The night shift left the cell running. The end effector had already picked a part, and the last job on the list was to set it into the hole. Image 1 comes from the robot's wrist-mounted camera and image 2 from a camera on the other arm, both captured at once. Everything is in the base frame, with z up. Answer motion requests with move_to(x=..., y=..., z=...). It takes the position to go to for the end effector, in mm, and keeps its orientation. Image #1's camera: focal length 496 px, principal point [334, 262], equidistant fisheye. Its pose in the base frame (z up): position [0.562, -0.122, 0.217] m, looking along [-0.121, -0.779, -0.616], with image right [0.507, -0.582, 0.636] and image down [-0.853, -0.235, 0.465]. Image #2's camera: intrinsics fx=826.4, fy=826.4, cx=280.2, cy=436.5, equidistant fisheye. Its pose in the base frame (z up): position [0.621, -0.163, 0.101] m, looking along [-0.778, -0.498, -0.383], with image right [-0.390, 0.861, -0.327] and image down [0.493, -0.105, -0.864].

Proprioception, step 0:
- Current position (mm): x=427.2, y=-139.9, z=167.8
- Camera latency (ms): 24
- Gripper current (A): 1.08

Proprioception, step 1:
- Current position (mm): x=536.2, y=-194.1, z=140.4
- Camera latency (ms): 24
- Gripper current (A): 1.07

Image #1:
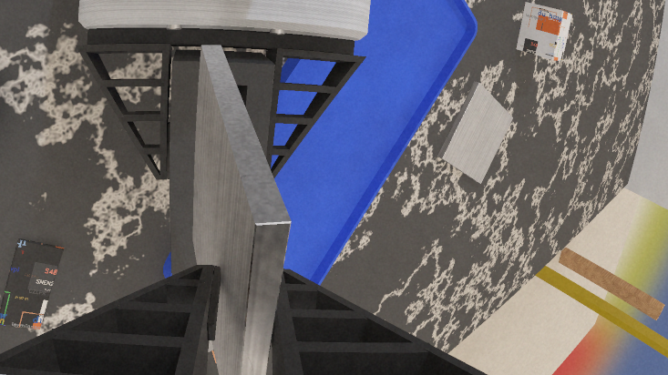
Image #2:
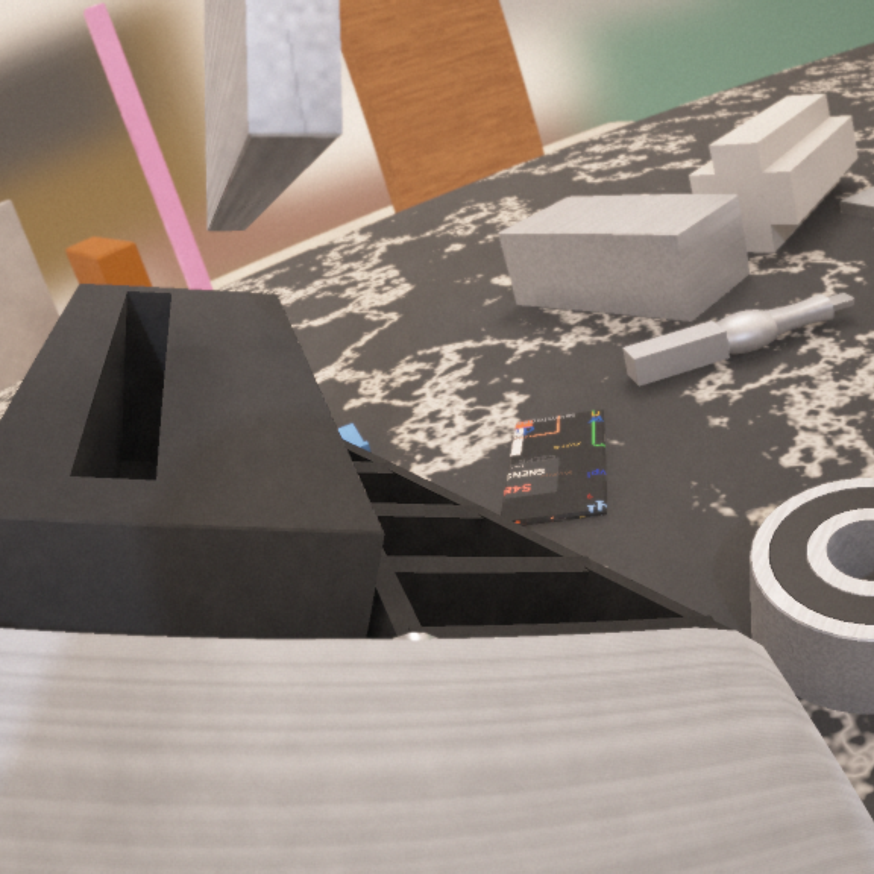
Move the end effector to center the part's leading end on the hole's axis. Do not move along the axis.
move_to(x=525.8, y=-211.4, z=145.1)
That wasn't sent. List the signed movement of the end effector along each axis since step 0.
x=109.0, y=-54.2, z=-27.4
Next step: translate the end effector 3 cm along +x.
move_to(x=566.2, y=-194.1, z=140.4)
